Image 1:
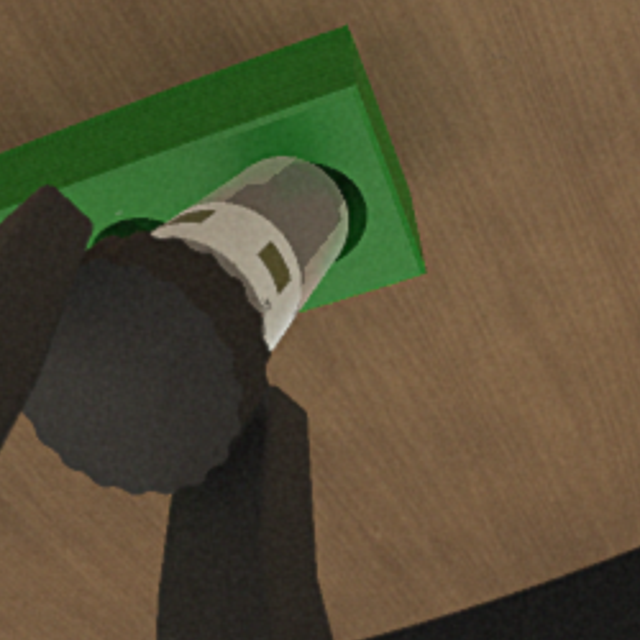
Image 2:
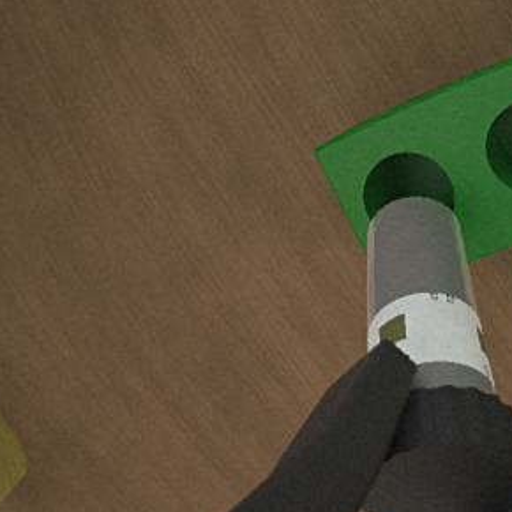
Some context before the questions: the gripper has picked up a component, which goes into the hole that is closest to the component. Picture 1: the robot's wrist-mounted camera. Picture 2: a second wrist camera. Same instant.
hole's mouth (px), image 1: (305,217)
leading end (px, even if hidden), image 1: (287,217)
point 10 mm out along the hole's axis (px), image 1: (305,241)
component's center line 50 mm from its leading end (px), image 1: (207,296)
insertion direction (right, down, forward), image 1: [0.00, -0.48, 0.88]
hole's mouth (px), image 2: (408,198)
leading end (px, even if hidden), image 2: (413,235)
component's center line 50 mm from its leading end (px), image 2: (428,363)
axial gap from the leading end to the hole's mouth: 12.2 mm
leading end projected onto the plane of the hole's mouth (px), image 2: (422,221)
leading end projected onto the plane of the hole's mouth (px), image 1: (288,189)
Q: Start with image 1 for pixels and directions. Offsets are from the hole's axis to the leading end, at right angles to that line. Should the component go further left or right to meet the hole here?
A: right
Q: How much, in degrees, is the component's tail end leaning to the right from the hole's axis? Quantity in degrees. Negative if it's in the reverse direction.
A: -14
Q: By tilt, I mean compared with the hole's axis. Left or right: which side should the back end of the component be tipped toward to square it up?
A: Right
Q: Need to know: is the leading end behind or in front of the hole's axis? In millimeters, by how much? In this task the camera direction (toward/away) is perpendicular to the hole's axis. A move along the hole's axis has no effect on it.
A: in front, 7.4 mm
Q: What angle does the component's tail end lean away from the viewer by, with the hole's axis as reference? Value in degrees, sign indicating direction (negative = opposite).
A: -16
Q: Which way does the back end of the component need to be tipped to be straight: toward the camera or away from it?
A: The back end needs to be tipped away from the camera.
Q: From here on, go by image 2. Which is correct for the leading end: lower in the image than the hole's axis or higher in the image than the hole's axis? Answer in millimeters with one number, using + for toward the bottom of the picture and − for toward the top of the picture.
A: 7.4
